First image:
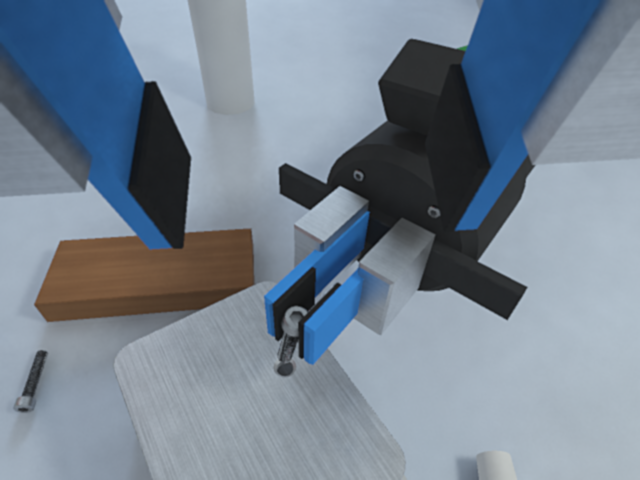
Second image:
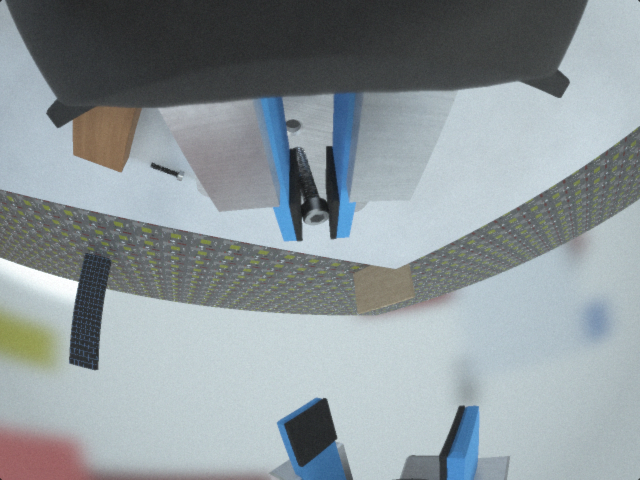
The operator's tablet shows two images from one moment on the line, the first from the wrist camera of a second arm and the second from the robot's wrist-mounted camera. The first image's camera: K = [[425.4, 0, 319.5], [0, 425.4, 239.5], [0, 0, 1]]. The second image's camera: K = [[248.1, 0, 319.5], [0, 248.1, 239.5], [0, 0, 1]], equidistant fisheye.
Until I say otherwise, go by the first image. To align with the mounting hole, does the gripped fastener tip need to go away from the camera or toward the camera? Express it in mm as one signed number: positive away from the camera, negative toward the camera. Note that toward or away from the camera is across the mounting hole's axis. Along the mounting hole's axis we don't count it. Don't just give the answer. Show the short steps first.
The first image: leading end at (284, 356), mounting hole at (284, 366)
The second image: leading end at (297, 151), mounting hole at (292, 127)
Let g be the gap along the axis, d the offset away from the first image's camera, and s the offset to the right in the first image
s ≈ 0.1 mm
In the first image it looks 4.0 mm out along the axis: 0.46 g + 0.89 d = 4.0
In the second image it looks 9.8 mm out along the axis: 0.61 g - 0.5 d - 0.61 s = 9.8
Solving: g = 13.9 mm, d = -2.7 mm
Answer: 2.7
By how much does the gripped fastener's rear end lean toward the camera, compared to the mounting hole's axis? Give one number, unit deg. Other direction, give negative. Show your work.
Leading end at (284, 356)
30 mm back along its center line: (295, 321)
If it were straight, that would be at (282, 313)
The difference has a component of 8.5 px toward the camera
At about 2.46 px/mm, that's 8.5 / 2.46 = 3.5 mm
Its rear end leans asin(3.5 / 30) = 7° that way, so its leading end points away from the camera
Answer: 7
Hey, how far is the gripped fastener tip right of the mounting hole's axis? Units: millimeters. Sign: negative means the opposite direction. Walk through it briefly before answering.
Leading end at (284, 356), mounting hole at (284, 366)
Gap along the axis ≈ 13.9 mm
Pushed straight in, it lands at (285, 372)
Its miss has a component of 0.2 px right
Scale that way ≈ 2.38 px/mm
Offset = 0.2 / 2.38 = 0.1 mm
Answer: 0.1
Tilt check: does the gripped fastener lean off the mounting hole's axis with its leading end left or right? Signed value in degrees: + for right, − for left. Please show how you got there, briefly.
Leading end at (284, 356)
30 mm back along its center line: (295, 321)
If it were straight, that would be at (282, 313)
The difference has a component of 13.0 px right
At about 2.92 px/mm, that's 13.0 / 2.92 = 4.5 mm
Its rear end leans asin(4.5 / 30) = 9° that way, so its leading end points left
Answer: -9
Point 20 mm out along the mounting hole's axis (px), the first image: (283, 342)
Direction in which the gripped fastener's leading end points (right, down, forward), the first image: [-0.19, 0.61, 0.77]
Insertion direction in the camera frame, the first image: [-0.03, 0.69, 0.72]
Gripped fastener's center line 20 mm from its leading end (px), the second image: (308, 188)
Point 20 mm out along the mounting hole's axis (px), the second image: (292, 159)
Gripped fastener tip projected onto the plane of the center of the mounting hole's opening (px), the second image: (297, 130)
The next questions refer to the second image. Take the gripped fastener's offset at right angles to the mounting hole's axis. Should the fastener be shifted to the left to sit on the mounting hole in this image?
Yes
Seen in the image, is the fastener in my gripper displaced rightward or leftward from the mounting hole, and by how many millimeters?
Rightward, 2.1 mm
